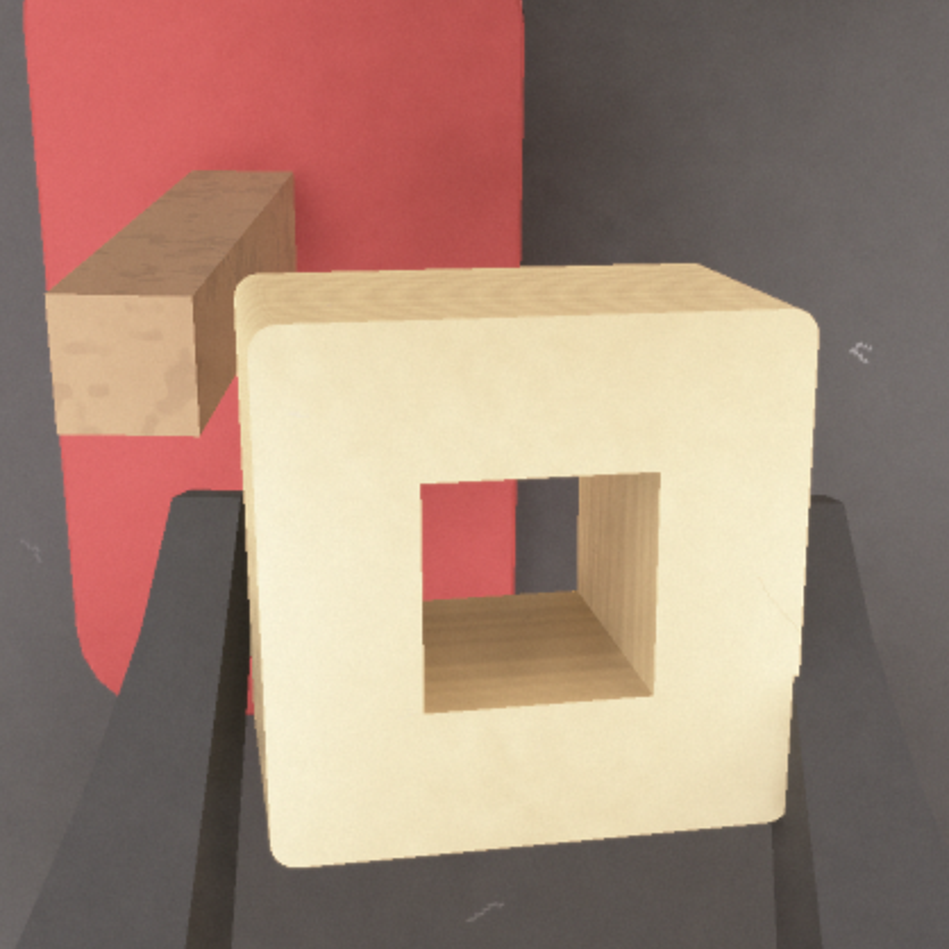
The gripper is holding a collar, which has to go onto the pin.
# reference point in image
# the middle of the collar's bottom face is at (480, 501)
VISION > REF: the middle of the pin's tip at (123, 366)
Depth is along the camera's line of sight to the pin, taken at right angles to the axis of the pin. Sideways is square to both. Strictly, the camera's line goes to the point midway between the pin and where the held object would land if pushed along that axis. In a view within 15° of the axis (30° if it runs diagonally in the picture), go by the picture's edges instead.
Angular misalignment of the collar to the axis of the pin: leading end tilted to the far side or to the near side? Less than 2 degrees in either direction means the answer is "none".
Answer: Far side

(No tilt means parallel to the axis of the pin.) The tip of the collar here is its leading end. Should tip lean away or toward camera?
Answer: toward

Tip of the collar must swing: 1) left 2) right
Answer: 2

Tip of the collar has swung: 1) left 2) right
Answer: 1
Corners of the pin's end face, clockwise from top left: (44, 294), (192, 296), (199, 436), (57, 434)
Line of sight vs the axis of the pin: 20.2 degrees
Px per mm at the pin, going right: 15.1
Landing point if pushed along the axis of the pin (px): (484, 438)
